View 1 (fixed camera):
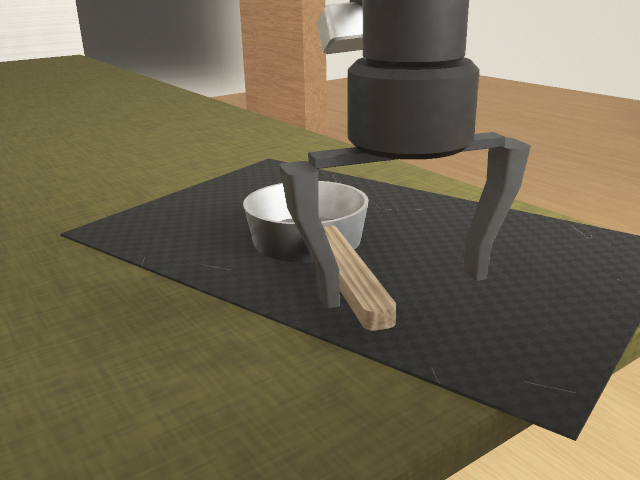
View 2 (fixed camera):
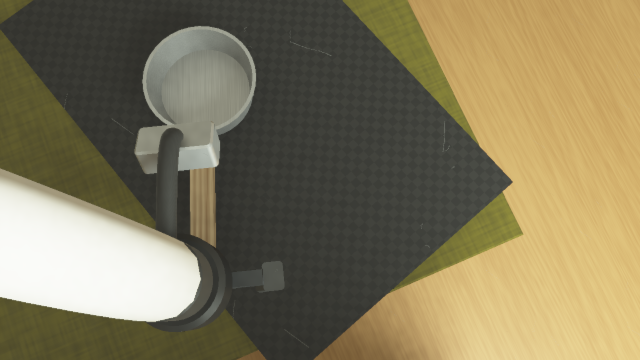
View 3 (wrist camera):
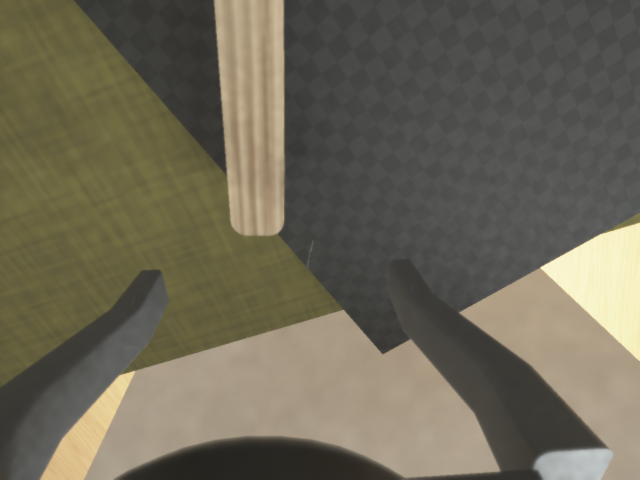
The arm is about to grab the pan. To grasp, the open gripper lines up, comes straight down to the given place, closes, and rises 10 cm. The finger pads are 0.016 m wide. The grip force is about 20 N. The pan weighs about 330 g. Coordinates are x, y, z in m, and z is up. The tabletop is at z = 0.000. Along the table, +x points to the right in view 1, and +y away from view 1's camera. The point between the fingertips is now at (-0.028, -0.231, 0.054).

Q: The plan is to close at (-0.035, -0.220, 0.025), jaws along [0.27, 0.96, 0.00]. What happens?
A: It slips out as the fingers close.
